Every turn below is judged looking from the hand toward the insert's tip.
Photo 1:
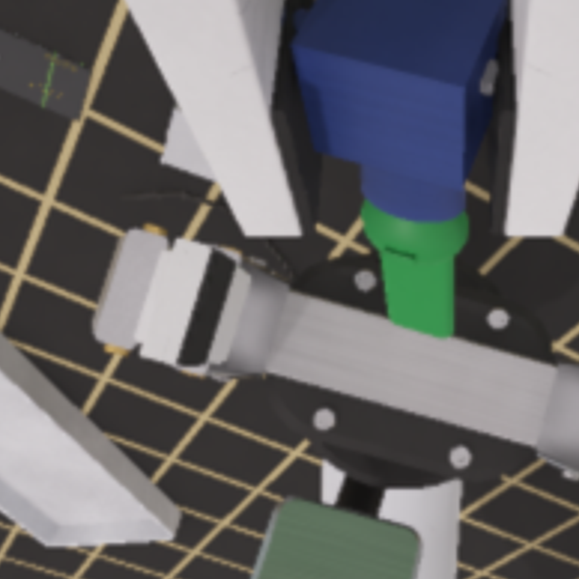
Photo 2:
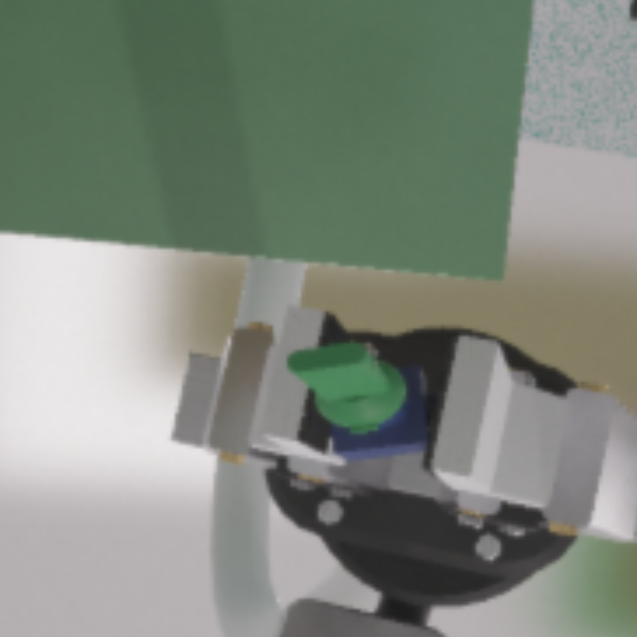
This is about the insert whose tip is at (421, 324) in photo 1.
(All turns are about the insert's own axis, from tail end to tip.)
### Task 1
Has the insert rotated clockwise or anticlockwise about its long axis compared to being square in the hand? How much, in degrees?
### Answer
19° clockwise
